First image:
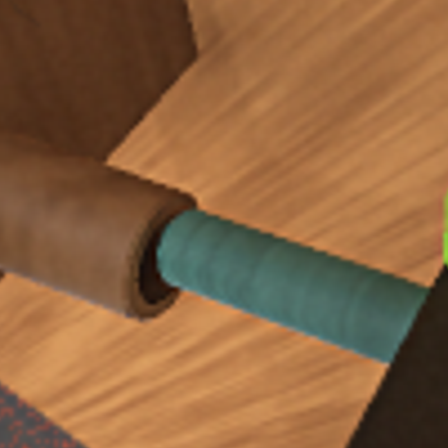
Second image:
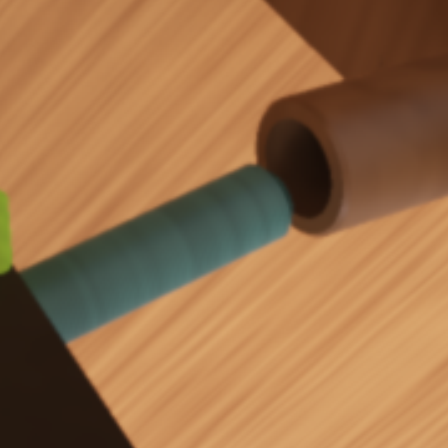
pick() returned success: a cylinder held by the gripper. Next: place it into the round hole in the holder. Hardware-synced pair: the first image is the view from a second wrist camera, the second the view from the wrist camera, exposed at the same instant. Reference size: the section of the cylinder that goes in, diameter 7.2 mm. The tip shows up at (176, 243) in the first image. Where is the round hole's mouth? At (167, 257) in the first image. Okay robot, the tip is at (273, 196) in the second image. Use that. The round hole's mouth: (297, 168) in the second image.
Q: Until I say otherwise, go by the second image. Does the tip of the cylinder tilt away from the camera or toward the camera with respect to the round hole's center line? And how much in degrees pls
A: toward, 3°

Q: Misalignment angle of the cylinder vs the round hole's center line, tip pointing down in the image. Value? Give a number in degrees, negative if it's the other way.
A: -8

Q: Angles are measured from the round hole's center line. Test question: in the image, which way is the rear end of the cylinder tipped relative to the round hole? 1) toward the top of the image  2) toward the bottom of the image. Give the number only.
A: 2

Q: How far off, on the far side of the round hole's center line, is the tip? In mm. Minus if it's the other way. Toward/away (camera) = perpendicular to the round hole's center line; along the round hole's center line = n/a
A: 2.2

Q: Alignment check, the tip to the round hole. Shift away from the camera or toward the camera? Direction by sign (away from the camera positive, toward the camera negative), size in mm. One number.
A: -2.2

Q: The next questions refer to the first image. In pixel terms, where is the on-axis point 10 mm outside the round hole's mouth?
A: (263, 292)

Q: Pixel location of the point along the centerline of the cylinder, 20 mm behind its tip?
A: (366, 310)

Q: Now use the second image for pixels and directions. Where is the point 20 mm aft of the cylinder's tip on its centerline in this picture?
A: (77, 290)

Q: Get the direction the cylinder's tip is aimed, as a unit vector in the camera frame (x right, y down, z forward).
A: [0.89, -0.40, 0.23]

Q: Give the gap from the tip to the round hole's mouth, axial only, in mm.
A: 1.6 mm

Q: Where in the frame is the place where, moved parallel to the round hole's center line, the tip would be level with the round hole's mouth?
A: (289, 191)

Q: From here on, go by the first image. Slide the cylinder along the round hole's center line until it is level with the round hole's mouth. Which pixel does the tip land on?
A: (161, 238)
